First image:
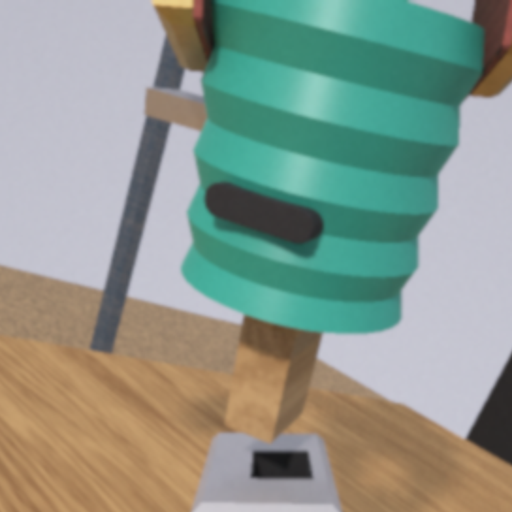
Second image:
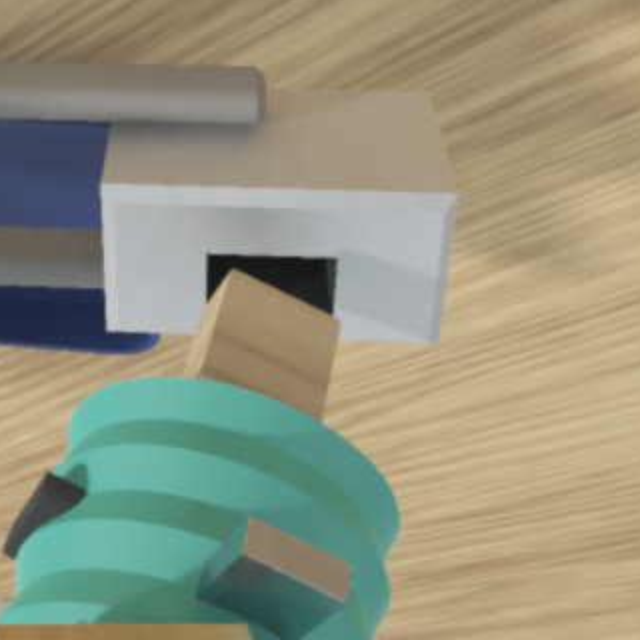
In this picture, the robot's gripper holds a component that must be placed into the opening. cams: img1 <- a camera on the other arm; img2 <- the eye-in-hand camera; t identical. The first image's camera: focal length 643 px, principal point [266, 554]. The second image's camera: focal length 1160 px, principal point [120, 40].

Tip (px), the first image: [264, 420]
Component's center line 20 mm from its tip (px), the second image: [230, 474]
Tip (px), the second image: [271, 312]
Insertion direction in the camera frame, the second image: [0.09, -0.47, 0.88]
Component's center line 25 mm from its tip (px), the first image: [299, 258]

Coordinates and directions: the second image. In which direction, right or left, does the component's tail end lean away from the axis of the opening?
Left
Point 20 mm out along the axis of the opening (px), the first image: [284, 337]
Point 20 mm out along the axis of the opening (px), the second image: [276, 420]
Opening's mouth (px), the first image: [281, 464]
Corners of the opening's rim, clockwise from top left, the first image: [252, 450], [308, 451], [313, 479], [250, 478]
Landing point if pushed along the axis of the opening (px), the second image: [270, 269]

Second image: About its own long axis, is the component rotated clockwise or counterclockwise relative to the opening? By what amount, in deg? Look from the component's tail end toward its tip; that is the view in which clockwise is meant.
23° clockwise

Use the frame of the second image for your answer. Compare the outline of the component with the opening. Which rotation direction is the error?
Clockwise

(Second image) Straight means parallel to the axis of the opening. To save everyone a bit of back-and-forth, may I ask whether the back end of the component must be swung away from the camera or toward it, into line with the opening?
Toward
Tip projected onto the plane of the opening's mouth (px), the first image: [264, 464]

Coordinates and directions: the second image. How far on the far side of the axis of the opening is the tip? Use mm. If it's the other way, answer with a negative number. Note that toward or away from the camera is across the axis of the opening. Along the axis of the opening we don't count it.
-2.9

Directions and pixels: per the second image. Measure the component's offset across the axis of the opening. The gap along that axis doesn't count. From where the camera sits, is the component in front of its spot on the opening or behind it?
in front
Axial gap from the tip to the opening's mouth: 7.2 mm
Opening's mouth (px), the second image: [270, 289]
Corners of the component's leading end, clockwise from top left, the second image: [234, 268], [338, 319], [308, 354], [207, 305]

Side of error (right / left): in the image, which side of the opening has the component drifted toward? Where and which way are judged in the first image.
Left

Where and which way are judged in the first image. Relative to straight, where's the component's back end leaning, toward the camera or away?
It's leaning toward the camera.
